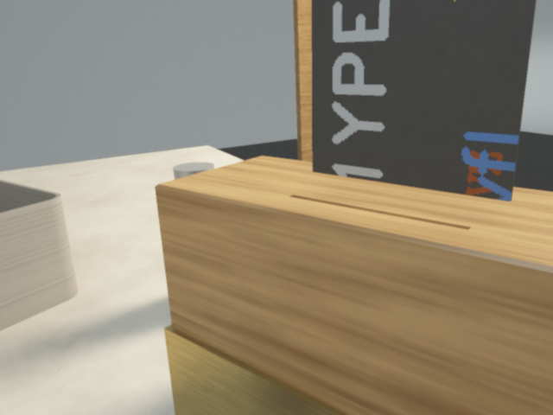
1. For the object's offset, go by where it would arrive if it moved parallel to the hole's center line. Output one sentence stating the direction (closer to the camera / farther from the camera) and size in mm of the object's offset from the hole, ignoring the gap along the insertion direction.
The object is 5.9 mm closer to the camera.

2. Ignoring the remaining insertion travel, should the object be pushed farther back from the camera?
Yes.

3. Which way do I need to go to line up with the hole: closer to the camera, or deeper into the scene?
Deeper into the scene.

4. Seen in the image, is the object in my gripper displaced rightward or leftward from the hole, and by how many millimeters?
Rightward, 7.8 mm

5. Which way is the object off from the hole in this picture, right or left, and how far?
Right, 7.8 mm

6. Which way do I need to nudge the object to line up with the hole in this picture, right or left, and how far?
Left, 7.8 mm
